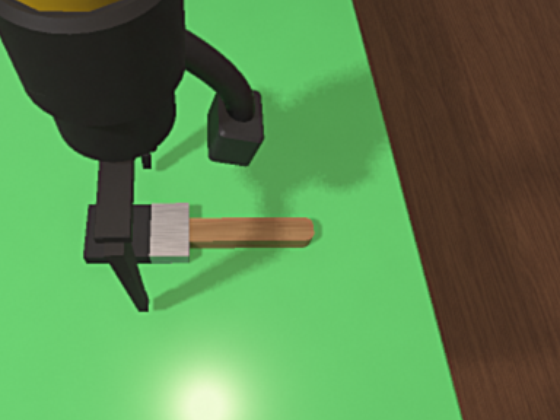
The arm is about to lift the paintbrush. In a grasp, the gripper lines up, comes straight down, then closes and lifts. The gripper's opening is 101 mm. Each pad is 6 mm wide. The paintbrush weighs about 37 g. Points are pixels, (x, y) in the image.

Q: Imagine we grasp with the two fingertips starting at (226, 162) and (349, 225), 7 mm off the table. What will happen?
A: The fingers miss it, and close on air.
